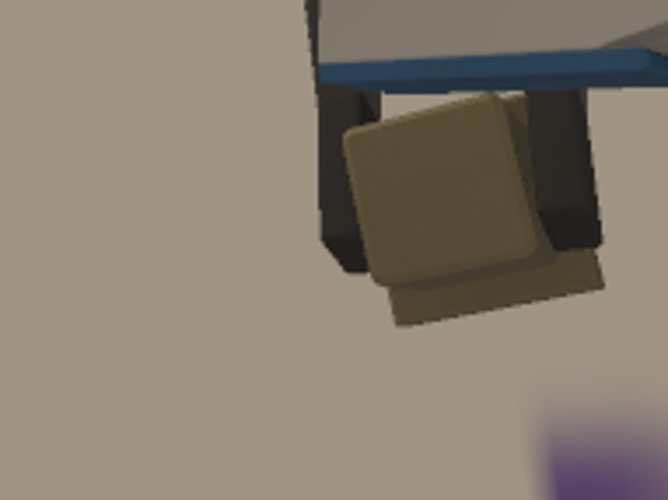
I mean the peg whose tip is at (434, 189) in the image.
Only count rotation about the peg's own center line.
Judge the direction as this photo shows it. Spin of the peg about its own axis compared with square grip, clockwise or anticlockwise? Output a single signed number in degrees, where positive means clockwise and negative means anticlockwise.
-5
